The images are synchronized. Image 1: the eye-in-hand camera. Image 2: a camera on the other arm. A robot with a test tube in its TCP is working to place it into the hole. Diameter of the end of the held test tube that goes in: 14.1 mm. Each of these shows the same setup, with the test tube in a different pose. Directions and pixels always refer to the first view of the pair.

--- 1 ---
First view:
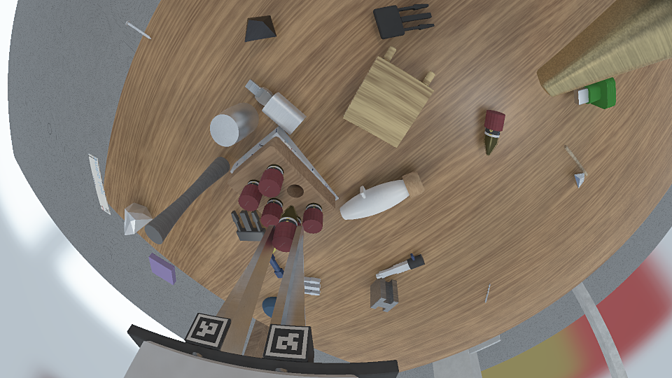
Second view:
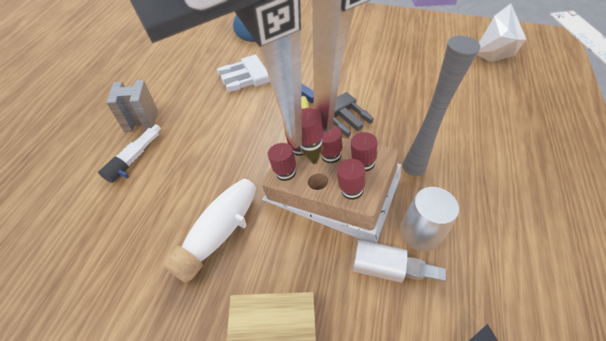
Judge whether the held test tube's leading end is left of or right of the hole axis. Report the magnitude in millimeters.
0 mm

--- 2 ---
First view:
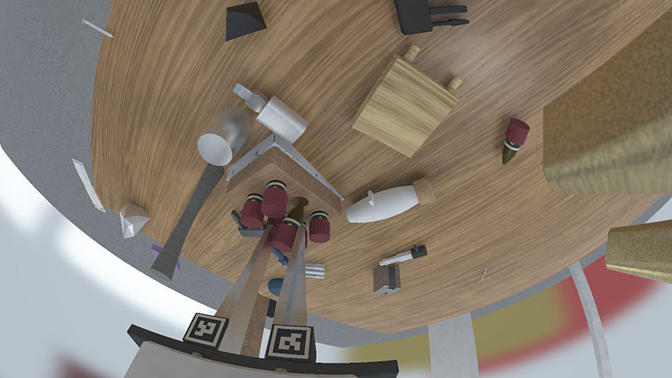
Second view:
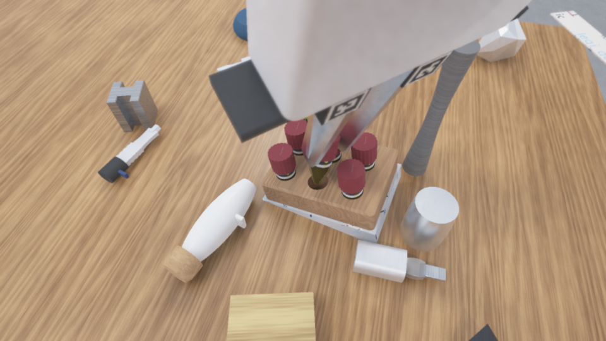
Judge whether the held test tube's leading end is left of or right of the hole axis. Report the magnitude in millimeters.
2 mm right

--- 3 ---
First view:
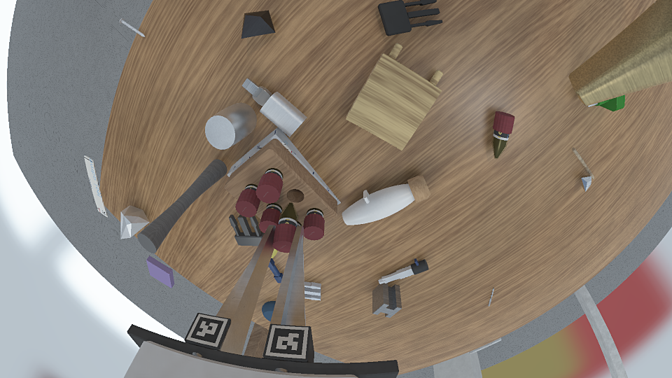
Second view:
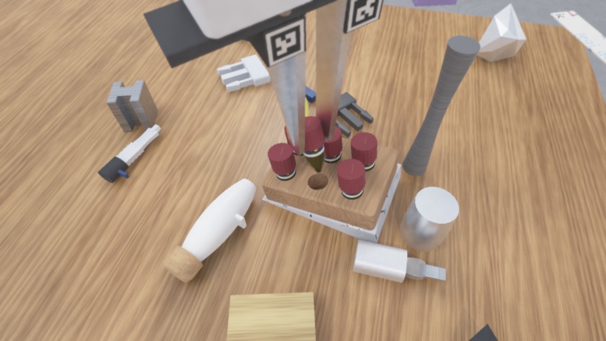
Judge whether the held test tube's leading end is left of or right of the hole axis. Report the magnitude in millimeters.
2 mm left
